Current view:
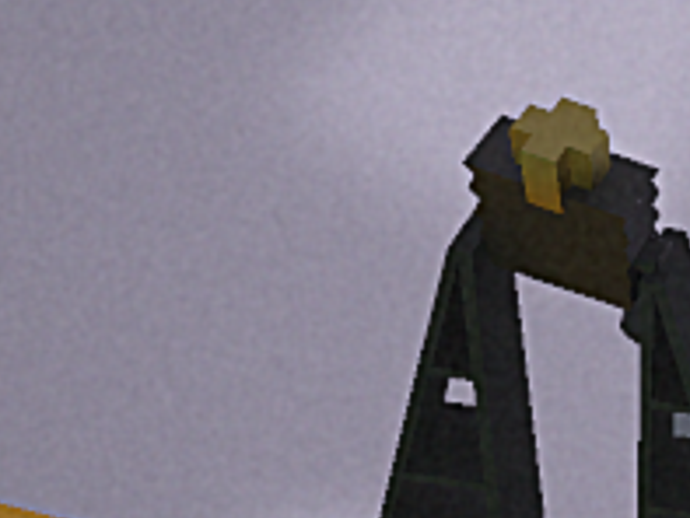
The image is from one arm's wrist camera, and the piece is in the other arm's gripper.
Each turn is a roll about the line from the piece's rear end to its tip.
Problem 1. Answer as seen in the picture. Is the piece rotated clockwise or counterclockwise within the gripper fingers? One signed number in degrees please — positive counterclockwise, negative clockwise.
-10
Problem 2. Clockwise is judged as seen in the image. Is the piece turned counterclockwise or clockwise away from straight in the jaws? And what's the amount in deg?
Clockwise, 10°
